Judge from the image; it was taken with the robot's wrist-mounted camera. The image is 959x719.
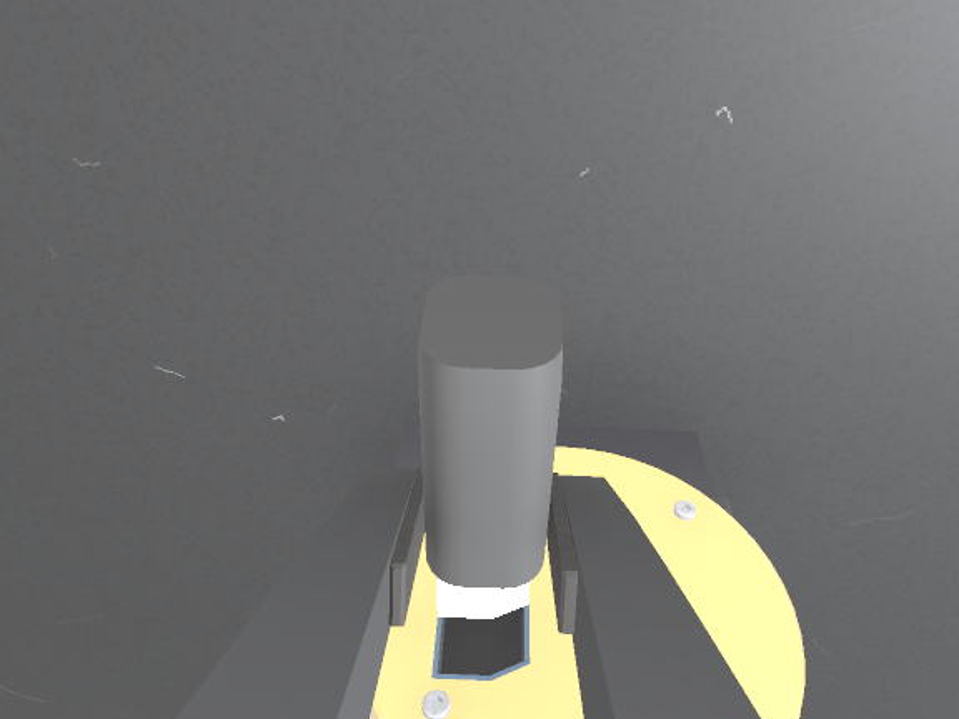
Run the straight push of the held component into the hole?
Yes. It's lined up and straight, so guide it straight in.
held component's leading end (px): [485, 569]
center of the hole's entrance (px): [483, 623]
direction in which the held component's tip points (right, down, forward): [-0.03, 0.83, 0.56]
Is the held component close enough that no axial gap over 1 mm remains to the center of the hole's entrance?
no
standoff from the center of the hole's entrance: 14.4 mm
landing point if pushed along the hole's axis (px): [483, 623]
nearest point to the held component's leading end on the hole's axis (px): [485, 569]
